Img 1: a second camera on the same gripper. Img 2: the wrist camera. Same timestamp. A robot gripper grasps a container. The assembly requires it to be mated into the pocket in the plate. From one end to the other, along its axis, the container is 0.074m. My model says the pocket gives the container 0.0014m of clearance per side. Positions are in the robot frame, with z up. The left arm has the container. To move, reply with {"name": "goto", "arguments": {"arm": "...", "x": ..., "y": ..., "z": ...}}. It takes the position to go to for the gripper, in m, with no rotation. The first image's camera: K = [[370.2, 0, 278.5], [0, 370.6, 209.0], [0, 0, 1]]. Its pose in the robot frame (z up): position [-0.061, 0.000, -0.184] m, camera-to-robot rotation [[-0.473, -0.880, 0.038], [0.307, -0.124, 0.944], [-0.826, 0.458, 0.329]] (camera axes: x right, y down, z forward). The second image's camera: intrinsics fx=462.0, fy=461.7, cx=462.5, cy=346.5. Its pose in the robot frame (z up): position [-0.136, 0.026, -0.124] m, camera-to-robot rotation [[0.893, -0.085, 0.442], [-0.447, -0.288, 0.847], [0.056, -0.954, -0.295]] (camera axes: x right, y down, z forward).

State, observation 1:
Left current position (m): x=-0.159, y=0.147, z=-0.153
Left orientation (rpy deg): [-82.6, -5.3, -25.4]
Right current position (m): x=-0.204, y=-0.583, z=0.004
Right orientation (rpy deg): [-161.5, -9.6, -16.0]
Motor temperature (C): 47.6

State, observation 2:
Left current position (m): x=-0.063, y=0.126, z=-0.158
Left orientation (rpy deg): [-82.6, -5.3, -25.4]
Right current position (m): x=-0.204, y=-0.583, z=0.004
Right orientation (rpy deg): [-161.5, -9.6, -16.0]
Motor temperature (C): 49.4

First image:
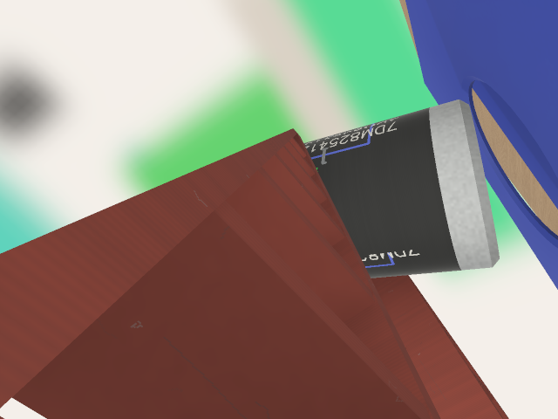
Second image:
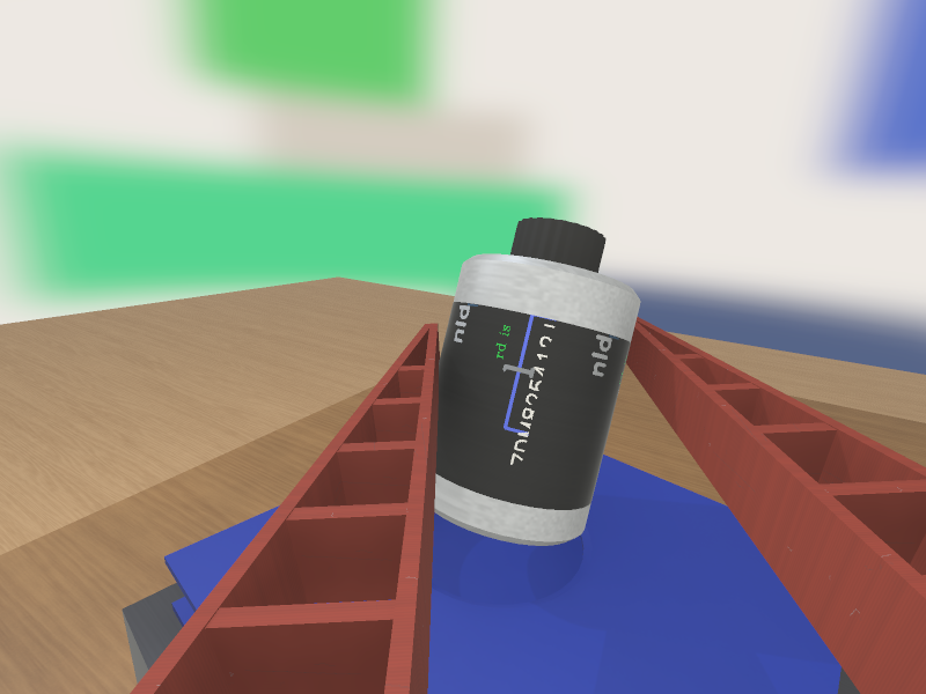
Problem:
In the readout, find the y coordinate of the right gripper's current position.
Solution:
-0.583 m
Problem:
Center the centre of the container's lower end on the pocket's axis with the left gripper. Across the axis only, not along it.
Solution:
{"name": "goto", "arguments": {"arm": "left", "x": -0.062, "y": 0.128, "z": -0.158}}
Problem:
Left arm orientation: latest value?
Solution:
[-82.6, -5.3, -25.4]
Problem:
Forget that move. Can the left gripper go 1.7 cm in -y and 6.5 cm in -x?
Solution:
{"name": "goto", "arguments": {"arm": "left", "x": -0.128, "y": 0.109, "z": -0.158}}
